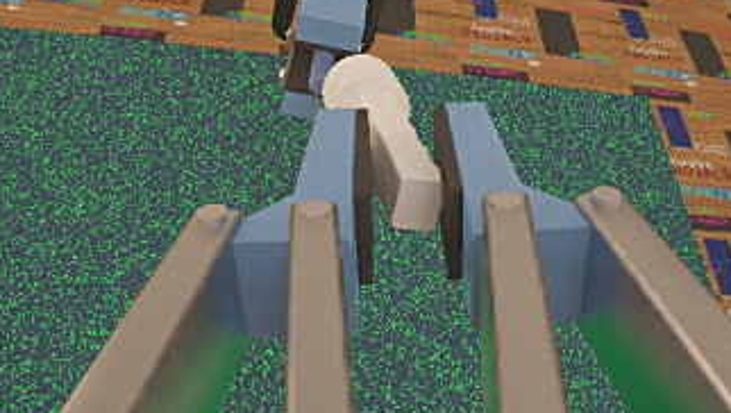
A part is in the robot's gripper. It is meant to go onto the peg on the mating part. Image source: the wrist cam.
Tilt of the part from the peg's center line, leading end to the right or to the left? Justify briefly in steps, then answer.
Leading end at (359, 89)
50 mm back along its center line: (407, 182)
If it were straight, that would be at (356, 191)
The difference has a component of 50.1 px to the right
At about 5.45 px/mm, that's 50.1 / 5.45 = 9.2 mm
Its back end leans asin(9.2 / 50) = 11° that way, so its leading end points to the left
=> left

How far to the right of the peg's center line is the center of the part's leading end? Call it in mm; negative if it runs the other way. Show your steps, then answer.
Leading end at (359, 89), peg at (319, 86)
Gap along the axis ≈ 8.7 mm
Pushed straight on, it lands at (359, 76)
Its miss has a component of 38.8 px to the right
Scale that way ≈ 4.02 px/mm
Offset = 38.8 / 4.02 = 9.7 mm
=> 9.7

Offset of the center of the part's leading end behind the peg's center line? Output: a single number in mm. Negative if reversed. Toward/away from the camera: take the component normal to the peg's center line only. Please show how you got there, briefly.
Leading end at (359, 89), peg at (319, 86)
Gap along the axis ≈ 8.7 mm
Pushed straight on, it lands at (359, 76)
Its miss has a component of 14.0 px toward the viewer
Scale that way ≈ 3.74 px/mm
Offset = 14.0 / 3.74 = 3.7 mm
=> -3.7

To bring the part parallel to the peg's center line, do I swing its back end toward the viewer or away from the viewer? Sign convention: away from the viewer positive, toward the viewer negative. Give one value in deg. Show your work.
Leading end at (359, 89)
50 mm back along its center line: (407, 182)
If it were straight, that would be at (356, 191)
The difference has a component of 10.3 px toward the viewer
At about 4.8 px/mm, that's 10.3 / 4.8 = 2.1 mm
Its back end leans asin(2.1 / 50) = 2° that way, so its leading end points away from the viewer
=> 2
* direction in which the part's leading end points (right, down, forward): [-0.18, -0.37, 0.91]
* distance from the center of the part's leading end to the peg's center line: 10.3 mm
